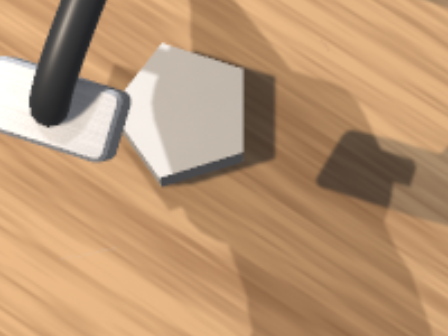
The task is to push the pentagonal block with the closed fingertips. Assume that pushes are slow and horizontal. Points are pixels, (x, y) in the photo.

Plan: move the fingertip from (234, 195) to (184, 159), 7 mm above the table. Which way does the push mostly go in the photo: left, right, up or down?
left

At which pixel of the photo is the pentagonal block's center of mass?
(184, 115)

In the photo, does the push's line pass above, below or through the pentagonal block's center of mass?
Below it

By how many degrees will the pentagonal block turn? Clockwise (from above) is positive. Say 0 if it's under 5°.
20
